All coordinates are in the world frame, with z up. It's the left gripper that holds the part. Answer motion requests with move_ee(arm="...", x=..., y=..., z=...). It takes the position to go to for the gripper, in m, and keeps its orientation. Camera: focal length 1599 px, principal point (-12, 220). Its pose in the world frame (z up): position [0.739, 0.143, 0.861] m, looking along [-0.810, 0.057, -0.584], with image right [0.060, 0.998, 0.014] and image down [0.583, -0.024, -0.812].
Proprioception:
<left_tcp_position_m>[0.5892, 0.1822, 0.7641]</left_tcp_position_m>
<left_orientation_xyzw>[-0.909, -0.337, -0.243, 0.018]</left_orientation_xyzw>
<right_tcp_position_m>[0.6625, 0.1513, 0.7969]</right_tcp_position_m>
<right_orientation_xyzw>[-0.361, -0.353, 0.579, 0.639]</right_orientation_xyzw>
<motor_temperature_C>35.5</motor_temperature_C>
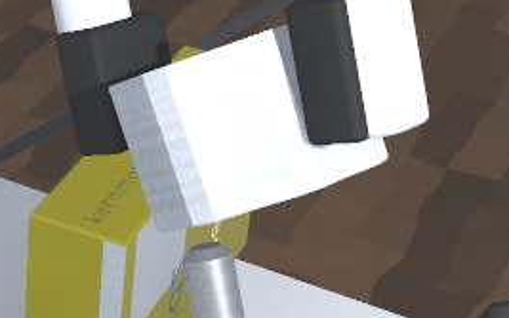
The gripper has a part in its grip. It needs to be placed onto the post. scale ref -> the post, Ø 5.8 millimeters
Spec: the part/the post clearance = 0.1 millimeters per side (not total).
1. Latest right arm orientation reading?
[-0.361, -0.353, 0.579, 0.639]
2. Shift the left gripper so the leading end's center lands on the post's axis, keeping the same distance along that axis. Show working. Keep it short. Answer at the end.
Now at [0.5892, 0.1822, 0.7641]
Move by [0.0006, -0.0084, -0.0016]
x: 0.5892 + 0.0006 = 0.5898
y: 0.1822 - 0.0084 = 0.1738
z: 0.7641 - 0.0016 = 0.7625
Answer: move_ee(arm="left", x=0.5898, y=0.1738, z=0.7625)
